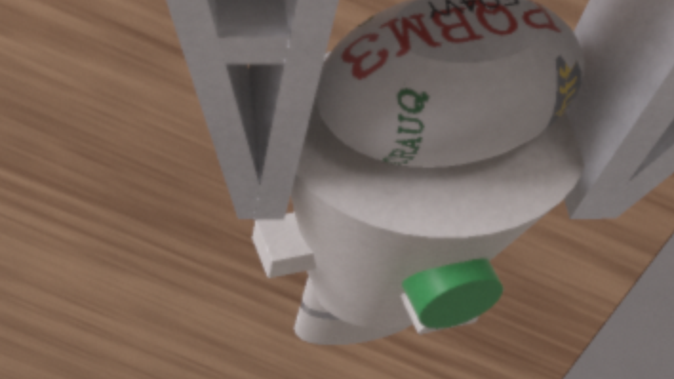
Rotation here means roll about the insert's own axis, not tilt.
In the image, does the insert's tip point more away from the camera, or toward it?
away
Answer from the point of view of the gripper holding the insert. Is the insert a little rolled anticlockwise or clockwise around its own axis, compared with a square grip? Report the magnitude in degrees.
anticlockwise, 14 degrees
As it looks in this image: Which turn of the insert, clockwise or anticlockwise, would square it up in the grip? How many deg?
clockwise, 14 degrees
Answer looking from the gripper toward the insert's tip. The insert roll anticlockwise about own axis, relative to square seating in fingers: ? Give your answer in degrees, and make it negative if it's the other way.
+14
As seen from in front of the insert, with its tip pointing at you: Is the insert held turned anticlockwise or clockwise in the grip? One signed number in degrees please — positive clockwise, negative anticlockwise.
+14
